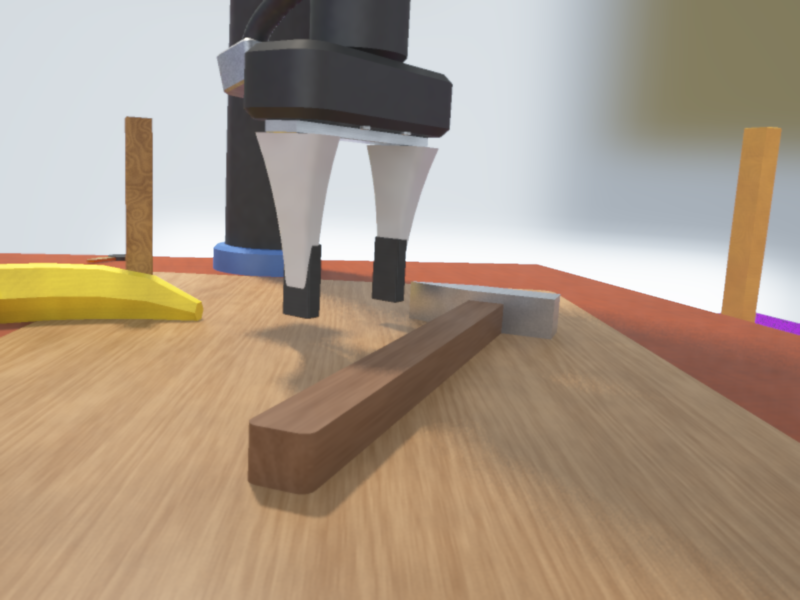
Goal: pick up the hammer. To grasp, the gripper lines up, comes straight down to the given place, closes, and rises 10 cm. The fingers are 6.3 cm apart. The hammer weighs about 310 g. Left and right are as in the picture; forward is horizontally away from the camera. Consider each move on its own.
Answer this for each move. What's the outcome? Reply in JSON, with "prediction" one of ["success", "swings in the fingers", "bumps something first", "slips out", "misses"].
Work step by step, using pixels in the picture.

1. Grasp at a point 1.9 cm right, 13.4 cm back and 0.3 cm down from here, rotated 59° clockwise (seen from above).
Open fingertips: (284, 378) and (463, 390)
Their height above the table: 1.1 cm
Way in: clear.
The fingers overlap it by 0.6 cm from their tips.
Width at the pads: 2.4 cm
Once gripped, the pads press on it about 15° from head-on.
Weight: about 310 g
Center of mass: (486, 315), 15.9 cm horizontally from the middle of where it's gripped
That's more twist than the pads can resist.
Answer: {"prediction": "swings in the fingers"}

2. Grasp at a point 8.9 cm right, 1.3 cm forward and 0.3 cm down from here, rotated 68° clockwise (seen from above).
Open fingertips: (453, 312) and (569, 323)
Their height above the table: 1.0 cm
Way in: clear.
The fingers overlap it by 1.2 cm from their tips.
Width at the pads: 4.9 cm
Once gripped, the pads press on it about 5° from head-on.
Weight: about 310 g
Center of mass: (486, 315), 1.1 cm horizontally from the middle of where it's gripped
The pads can hold that.
Answer: {"prediction": "success"}

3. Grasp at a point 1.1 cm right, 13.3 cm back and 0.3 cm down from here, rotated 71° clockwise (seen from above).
Open fingertips: (270, 371) and (440, 394)
Their height above the table: 1.1 cm
Way in: clear.
The fingers overlap it by 0.6 cm from their tips.
Width at the pads: 2.1 cm
Once gripped, the pads press on it about 5° from head-on.
Weight: about 310 g
Center of mass: (486, 315), 16.0 cm horizontally from the middle of where it's gripped
That's more twist than the pads can resist.
Answer: {"prediction": "swings in the fingers"}

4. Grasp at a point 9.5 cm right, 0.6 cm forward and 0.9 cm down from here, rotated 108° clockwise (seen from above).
Open fingertips: (483, 321) and (569, 344)
Their height above the table: 0.4 cm
Way in: a finger hits the hammer at (484, 287).
Answer: {"prediction": "bumps something first"}

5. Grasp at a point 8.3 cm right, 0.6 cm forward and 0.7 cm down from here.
Open fingertips: (473, 335) and (526, 319)
Their height above the table: 0.6 cm
Way in: a finger hits the hammer at (517, 291).
Answer: {"prediction": "bumps something first"}

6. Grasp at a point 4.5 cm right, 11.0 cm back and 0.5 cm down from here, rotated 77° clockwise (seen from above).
Open fingertips: (368, 365) and (525, 390)
Their height above the table: 0.9 cm
Way in: clear.
The fingers overlap it by 0.8 cm from their tips.
Width at the pads: 2.1 cm
Once gripped, the pads press on it about 5° from head-on.
Weight: about 310 g
Center of mass: (486, 315), 12.7 cm horizontally from the middle of where it's gripped
That's more twist than the pads can resist.
Answer: {"prediction": "swings in the fingers"}

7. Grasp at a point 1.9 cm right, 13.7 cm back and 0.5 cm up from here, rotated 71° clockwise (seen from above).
Open fingertips: (290, 354) and (465, 376)
Their height above the table: 1.9 cm
Way in: clear.
Between the pads: nothing. They close 0.2 cm short of it.
Answer: {"prediction": "misses"}

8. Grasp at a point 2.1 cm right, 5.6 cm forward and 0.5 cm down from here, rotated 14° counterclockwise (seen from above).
Open fingertips: (367, 308) and (405, 294)
Their height above the table: 0.9 cm
Way in: clear.
Between the pads: nothing. They close 0.7 cm to the side of it.
Answer: {"prediction": "misses"}
